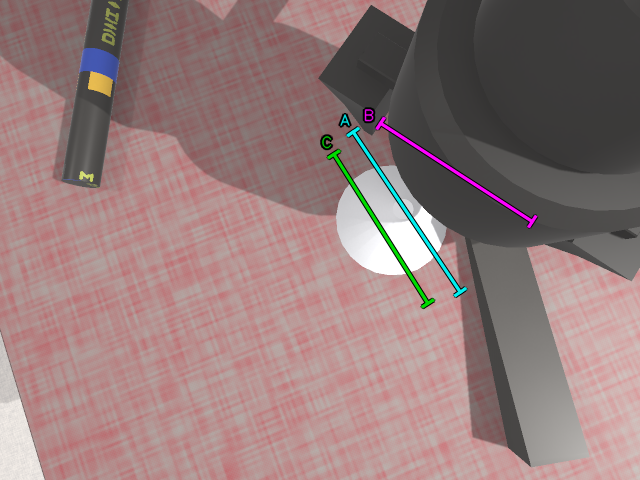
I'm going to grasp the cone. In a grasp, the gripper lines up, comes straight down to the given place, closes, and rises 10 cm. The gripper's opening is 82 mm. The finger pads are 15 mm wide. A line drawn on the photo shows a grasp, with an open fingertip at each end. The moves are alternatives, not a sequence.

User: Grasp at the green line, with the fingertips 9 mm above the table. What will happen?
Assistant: It slips out of the fingers as they lift.

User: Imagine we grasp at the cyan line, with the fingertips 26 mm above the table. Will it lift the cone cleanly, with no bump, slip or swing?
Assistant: No.
